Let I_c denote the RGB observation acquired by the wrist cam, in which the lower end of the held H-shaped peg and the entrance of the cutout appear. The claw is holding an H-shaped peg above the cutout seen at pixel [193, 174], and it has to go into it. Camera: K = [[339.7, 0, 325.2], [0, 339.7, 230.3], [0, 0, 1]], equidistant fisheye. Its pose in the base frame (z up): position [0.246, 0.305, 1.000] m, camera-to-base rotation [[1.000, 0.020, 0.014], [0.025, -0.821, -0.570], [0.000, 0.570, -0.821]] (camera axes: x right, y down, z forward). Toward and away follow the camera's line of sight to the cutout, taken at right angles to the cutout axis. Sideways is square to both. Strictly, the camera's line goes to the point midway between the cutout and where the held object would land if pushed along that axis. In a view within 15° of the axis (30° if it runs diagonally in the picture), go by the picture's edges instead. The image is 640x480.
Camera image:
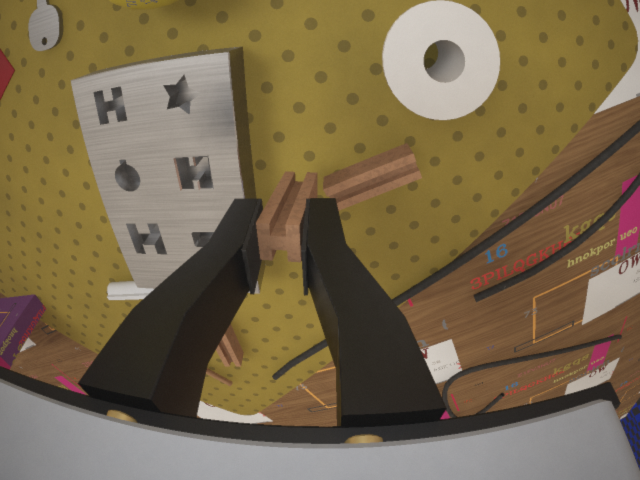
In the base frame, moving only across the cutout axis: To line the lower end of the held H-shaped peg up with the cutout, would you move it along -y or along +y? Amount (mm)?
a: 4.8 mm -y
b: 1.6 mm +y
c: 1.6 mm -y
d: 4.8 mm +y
d
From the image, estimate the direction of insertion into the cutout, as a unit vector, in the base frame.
[0.00, 0.00, -1.00]
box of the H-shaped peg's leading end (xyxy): [285, 171, 317, 201]
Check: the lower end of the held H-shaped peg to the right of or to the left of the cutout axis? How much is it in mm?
39.7 mm right
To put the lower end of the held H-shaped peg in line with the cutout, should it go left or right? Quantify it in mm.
39.7 mm left
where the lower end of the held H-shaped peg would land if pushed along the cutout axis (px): [301, 185]
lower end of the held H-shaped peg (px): [301, 186]
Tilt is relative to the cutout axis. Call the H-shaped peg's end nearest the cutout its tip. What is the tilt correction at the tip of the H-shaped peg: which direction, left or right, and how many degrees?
Left, 7°
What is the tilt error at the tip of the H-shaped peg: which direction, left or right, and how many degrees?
Right, 7°
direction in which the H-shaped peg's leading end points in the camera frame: [0.10, -0.50, 0.86]
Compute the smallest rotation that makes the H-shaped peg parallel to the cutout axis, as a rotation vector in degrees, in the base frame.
[4, 6, 0]
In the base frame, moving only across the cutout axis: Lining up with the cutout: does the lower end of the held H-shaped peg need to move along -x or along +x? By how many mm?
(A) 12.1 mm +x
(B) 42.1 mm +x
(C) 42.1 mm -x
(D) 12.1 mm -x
C
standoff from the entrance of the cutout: 1.2 mm
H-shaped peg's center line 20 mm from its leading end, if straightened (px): [297, 215]
